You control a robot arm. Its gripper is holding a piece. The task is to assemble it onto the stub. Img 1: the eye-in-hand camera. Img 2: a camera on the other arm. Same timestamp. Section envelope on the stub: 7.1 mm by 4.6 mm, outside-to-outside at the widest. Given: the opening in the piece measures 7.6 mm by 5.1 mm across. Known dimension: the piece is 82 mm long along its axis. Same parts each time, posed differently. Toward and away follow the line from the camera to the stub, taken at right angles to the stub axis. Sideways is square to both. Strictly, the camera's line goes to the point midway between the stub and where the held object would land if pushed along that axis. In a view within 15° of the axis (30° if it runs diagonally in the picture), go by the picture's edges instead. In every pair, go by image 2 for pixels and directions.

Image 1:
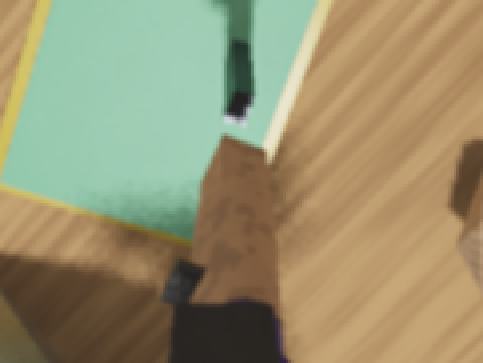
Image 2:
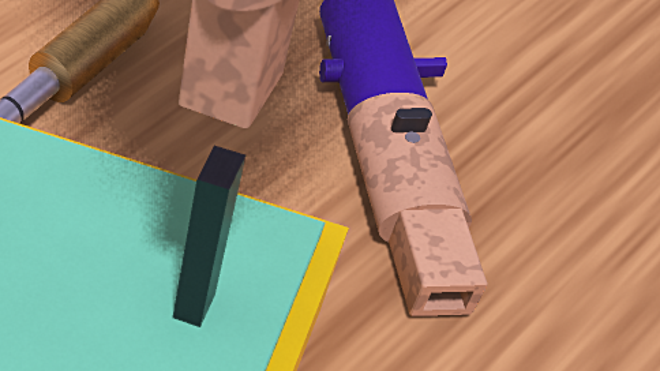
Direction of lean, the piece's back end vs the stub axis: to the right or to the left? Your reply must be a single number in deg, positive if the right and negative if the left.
-1
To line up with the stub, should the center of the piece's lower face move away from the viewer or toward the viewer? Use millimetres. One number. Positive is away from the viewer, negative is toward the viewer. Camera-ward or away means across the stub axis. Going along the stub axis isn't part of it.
4
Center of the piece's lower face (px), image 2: (230, 89)
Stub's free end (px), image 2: (221, 167)
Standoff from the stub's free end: 17 mm

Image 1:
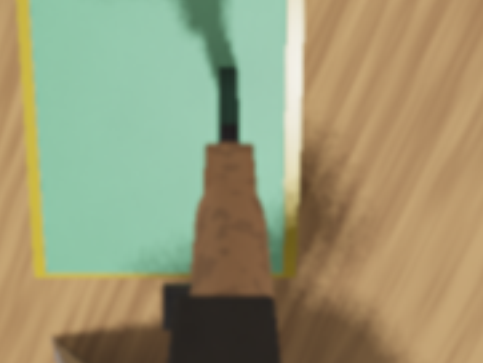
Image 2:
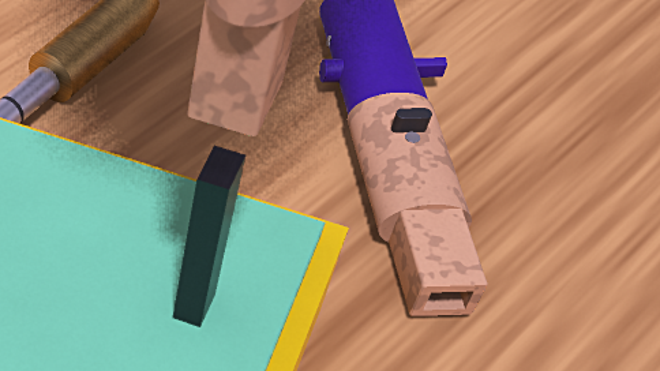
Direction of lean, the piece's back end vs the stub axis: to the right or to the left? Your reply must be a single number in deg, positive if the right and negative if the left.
0
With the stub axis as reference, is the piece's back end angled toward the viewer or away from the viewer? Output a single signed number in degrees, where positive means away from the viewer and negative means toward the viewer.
0
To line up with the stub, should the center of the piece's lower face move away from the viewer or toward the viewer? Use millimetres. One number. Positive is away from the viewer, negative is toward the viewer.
0
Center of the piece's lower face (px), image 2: (235, 99)
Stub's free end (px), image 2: (221, 167)
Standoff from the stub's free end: 12 mm

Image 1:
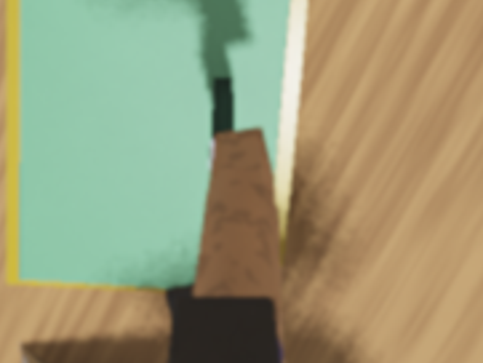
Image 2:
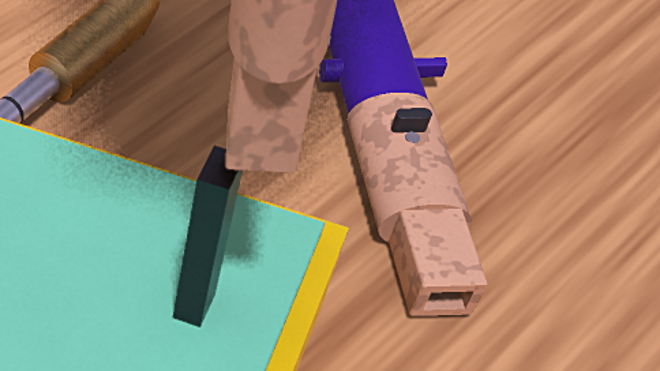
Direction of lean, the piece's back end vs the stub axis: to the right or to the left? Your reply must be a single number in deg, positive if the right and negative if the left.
-3
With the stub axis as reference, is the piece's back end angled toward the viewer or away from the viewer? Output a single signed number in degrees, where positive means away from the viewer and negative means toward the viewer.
-2
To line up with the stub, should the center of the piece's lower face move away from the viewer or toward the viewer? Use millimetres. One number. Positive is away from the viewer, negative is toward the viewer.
-2
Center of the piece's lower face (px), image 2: (261, 139)
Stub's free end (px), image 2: (221, 167)
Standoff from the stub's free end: 4 mm

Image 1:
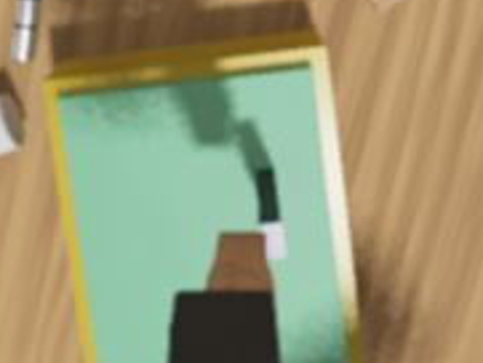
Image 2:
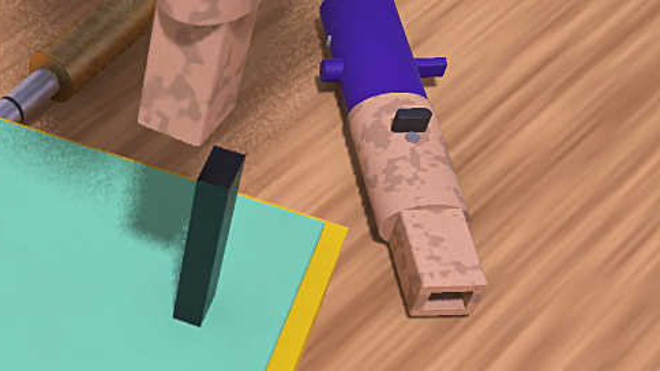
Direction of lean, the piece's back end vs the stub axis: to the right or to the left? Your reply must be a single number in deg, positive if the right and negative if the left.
2
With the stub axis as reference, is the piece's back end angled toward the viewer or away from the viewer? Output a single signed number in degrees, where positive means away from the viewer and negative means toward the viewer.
9
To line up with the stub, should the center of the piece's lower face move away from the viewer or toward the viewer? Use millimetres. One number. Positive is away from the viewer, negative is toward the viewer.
-1
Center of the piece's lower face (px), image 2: (186, 115)
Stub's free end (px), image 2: (221, 167)
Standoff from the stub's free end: 7 mm

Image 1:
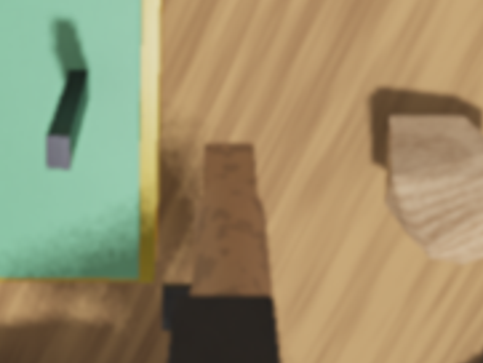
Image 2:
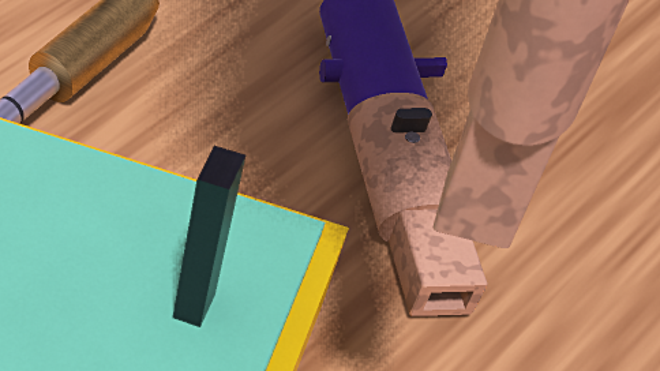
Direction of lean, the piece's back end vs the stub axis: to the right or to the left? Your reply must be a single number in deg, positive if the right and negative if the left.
-2
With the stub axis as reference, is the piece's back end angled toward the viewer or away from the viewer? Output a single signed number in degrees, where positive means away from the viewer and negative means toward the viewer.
2
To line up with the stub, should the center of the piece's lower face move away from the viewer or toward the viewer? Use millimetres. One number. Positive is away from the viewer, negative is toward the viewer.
1
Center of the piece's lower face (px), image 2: (477, 210)
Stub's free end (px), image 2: (221, 167)
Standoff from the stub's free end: 6 mm

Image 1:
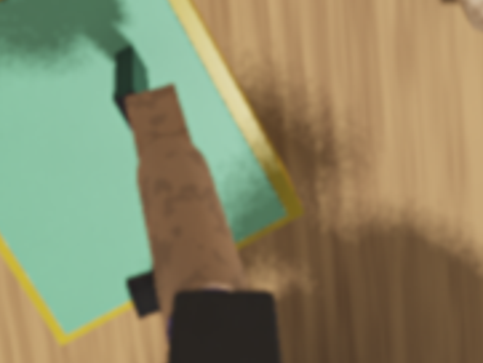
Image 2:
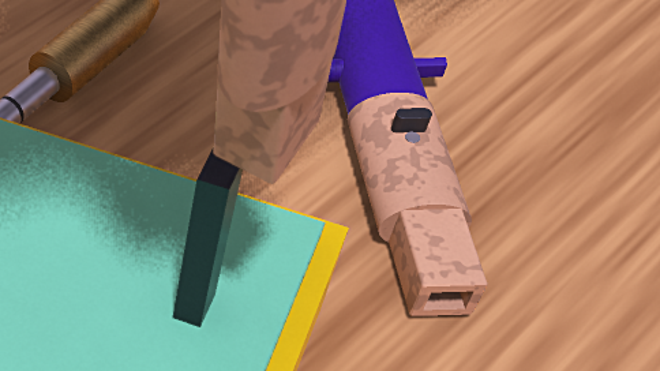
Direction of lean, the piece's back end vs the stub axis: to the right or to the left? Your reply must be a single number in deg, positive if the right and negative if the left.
-3
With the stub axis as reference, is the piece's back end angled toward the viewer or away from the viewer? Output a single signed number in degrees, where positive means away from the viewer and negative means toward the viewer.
-15
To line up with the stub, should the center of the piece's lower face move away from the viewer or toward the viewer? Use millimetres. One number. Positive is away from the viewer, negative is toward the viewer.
1
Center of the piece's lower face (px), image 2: (266, 136)
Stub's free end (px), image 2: (221, 167)
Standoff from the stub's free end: 8 mm
